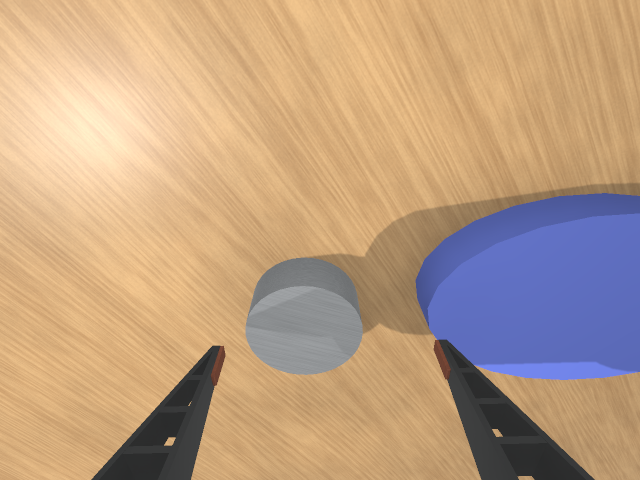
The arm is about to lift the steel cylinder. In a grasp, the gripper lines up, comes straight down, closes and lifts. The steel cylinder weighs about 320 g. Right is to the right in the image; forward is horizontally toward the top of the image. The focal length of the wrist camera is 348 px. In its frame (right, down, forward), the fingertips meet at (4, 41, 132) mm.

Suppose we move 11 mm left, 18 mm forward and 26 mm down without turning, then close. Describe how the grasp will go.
A finger catches its edge, and pushes it aside.

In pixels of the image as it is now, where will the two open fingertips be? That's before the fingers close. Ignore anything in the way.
(206, 271) and (395, 266)

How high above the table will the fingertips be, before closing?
10 mm

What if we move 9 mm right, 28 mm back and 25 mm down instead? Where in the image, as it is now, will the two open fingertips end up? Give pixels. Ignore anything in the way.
(262, 354) and (427, 349)

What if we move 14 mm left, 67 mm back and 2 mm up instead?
(212, 459) and (383, 455)

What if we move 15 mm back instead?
(229, 377) and (428, 372)
